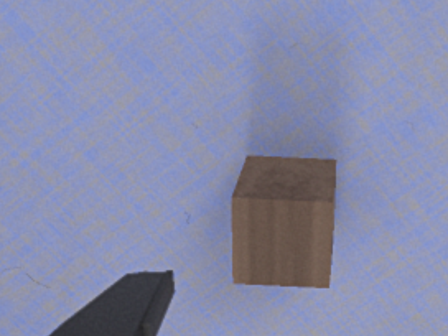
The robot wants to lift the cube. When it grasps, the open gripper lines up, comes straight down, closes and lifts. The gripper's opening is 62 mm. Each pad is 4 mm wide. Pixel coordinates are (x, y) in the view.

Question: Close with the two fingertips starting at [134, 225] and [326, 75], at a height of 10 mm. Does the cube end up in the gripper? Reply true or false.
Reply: false
